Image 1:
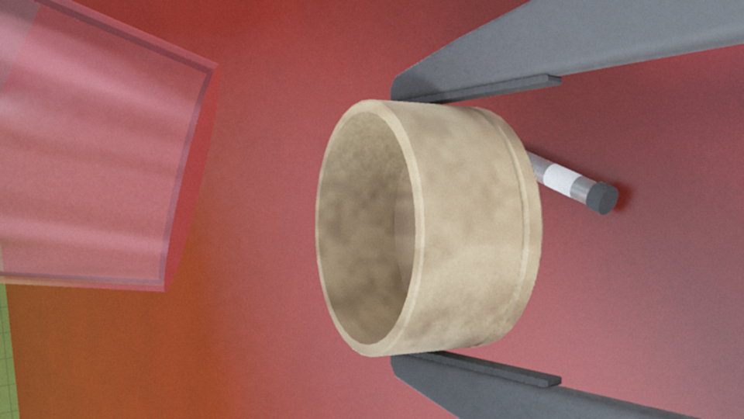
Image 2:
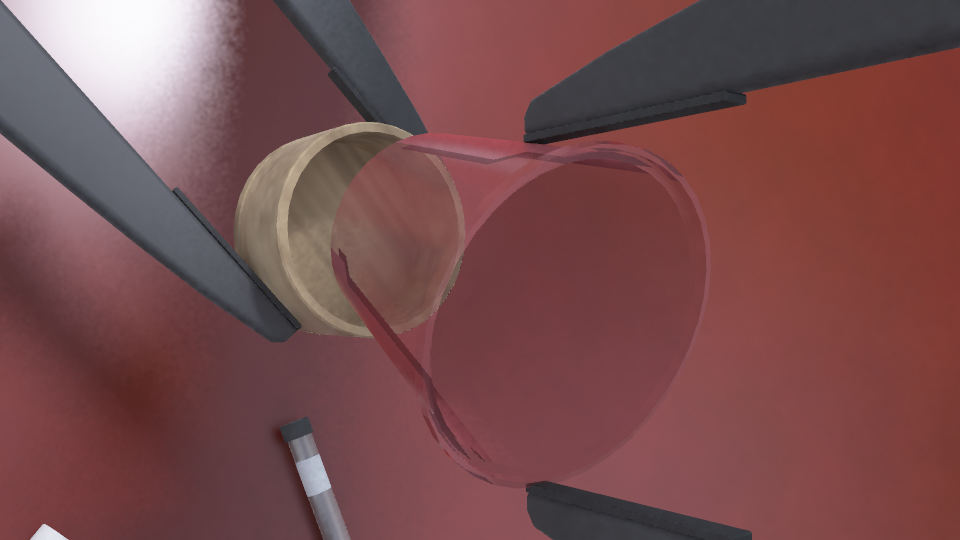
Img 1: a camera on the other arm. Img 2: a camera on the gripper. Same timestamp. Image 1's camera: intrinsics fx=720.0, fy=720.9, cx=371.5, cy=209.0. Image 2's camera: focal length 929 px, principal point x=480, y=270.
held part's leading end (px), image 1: x=193, y=178
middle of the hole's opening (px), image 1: x=359, y=227
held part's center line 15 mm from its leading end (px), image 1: x=96, y=155
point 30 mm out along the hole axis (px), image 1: x=192, y=229
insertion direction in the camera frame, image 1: [0.90, 0.00, 0.43]
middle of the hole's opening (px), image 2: x=378, y=229
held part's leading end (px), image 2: x=423, y=233
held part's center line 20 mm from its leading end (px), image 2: x=485, y=269
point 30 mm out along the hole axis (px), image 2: x=460, y=220
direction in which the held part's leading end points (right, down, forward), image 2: [-0.56, -0.33, 0.76]
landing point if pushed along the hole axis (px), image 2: x=342, y=241
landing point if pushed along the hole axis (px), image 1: x=367, y=181
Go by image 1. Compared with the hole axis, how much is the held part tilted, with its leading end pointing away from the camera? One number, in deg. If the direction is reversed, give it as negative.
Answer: -16
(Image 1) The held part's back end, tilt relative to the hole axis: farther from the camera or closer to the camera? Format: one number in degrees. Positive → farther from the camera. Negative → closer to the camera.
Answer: 16
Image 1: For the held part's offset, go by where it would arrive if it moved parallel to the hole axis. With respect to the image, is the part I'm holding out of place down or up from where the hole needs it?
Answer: up
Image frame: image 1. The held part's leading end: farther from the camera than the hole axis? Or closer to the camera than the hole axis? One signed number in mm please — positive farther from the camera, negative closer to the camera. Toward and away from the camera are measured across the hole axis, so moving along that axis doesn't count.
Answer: -3
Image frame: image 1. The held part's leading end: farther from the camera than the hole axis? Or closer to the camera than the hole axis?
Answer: closer
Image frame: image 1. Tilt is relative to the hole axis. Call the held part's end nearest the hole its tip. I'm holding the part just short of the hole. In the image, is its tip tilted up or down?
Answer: Down
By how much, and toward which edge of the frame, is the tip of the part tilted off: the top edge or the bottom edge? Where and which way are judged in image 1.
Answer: 13° toward the bottom edge
